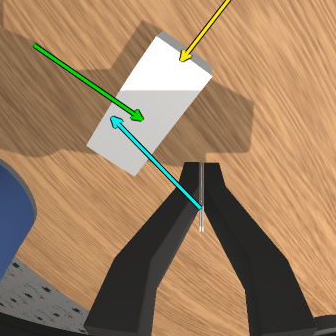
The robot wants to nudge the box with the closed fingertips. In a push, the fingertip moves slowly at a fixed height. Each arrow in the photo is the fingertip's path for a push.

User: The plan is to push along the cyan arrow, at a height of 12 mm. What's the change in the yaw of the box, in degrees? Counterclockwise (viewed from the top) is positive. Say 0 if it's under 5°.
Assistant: -50
